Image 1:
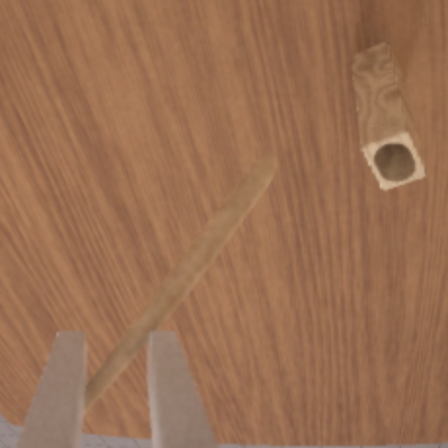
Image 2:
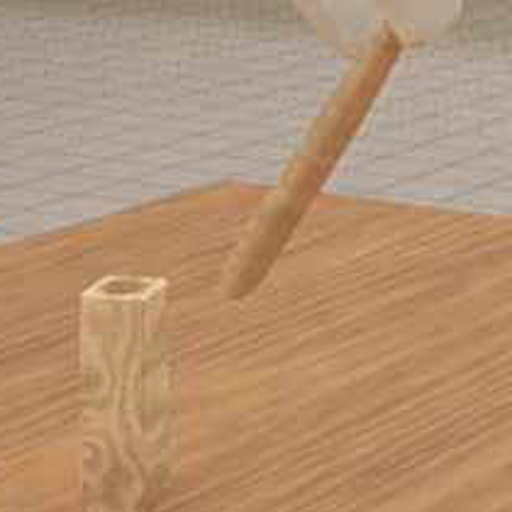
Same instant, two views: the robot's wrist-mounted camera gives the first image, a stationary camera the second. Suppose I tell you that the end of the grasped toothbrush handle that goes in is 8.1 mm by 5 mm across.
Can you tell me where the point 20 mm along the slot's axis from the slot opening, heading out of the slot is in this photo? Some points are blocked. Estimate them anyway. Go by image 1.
(403, 224)
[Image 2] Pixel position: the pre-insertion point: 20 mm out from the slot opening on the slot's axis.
(122, 178)
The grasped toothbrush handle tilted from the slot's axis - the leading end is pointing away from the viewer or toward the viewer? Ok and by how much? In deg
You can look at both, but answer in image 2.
Away, 12.1°
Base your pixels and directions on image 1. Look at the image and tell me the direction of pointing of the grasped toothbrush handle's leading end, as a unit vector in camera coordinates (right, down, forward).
[0.62, -0.73, 0.30]
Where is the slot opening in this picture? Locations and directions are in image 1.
(395, 162)
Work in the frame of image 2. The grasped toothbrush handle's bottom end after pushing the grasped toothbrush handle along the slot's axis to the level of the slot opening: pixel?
(230, 317)
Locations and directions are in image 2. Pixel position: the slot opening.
(123, 287)
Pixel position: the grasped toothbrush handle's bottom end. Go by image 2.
(230, 294)
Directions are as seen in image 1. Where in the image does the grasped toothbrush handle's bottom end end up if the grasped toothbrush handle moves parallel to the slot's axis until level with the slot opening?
(272, 148)
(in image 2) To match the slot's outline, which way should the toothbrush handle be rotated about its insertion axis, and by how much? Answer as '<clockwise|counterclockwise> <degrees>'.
counterclockwise 36.9
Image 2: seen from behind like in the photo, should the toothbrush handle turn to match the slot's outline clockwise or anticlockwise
anticlockwise
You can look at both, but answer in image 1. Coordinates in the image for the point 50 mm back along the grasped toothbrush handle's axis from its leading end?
(138, 334)
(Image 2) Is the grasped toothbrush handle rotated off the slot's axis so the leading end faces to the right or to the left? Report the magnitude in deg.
Left, 29.6°
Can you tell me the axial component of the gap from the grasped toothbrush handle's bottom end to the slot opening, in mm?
4.0 mm
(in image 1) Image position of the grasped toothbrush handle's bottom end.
(271, 159)
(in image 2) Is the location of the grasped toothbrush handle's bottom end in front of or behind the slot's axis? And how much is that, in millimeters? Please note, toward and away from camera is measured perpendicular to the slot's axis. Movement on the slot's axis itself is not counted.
In front, 23.1 mm
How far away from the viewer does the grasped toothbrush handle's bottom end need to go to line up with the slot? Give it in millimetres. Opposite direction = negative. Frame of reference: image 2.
23.1
